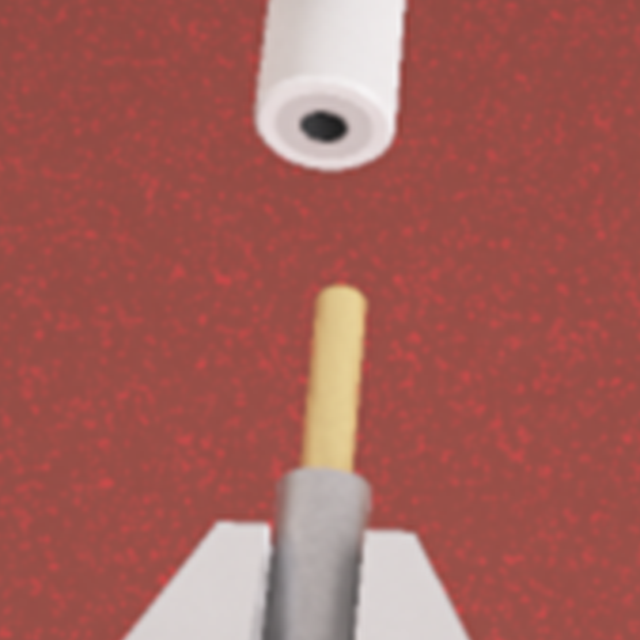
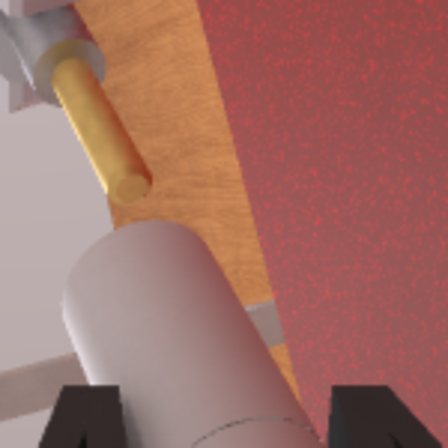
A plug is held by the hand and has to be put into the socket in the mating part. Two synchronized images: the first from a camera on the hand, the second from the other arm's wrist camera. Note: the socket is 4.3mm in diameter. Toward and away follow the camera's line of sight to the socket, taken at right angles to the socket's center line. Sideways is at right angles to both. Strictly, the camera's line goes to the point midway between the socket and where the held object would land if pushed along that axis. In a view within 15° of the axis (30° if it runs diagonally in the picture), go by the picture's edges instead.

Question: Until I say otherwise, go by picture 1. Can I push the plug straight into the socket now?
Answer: Not yet. Shift the plug 3 mm left and 4 mm closer to the camera. Then push it straight in.
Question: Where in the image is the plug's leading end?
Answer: (341, 295)
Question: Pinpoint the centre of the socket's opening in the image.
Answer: (324, 126)
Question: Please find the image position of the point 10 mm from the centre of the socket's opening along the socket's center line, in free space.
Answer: (314, 222)
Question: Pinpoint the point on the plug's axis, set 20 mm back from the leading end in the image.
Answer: (322, 512)
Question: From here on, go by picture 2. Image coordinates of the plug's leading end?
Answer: (132, 188)
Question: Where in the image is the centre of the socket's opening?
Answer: (137, 286)
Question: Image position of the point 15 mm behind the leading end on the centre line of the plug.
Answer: (78, 90)
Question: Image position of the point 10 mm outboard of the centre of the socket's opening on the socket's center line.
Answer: (95, 201)
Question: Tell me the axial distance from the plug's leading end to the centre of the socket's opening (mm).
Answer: 14
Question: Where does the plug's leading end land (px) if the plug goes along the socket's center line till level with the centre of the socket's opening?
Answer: (194, 303)
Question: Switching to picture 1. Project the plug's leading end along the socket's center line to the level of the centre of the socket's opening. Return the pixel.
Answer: (353, 162)
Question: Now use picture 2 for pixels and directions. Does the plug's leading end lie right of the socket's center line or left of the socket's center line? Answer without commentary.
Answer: Right
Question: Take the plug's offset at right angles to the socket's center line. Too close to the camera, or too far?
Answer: Too far.
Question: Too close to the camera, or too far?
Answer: Too far.
